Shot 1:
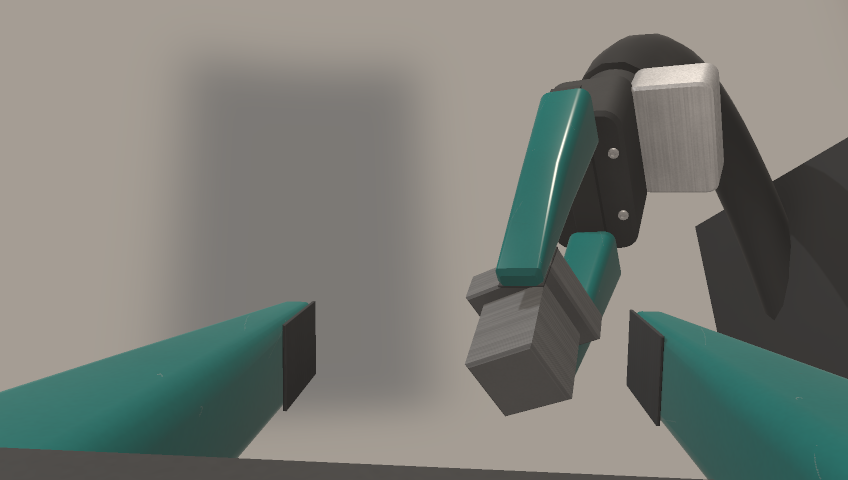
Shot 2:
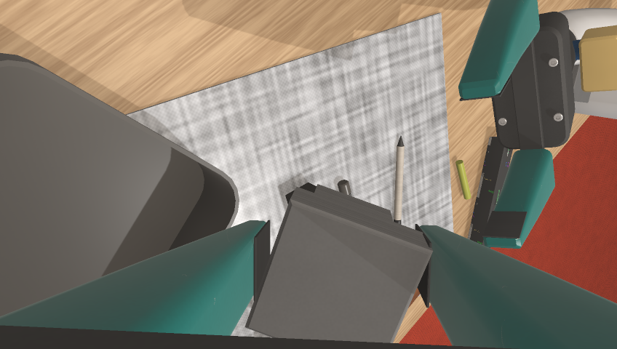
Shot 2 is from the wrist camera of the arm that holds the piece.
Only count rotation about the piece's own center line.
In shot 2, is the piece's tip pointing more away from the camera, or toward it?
Away

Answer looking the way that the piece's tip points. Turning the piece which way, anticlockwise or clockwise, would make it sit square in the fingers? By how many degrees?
19° anticlockwise

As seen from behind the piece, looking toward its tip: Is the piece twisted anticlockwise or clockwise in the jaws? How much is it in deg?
19° clockwise

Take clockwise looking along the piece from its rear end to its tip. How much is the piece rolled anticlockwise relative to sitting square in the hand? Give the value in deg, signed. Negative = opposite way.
-19
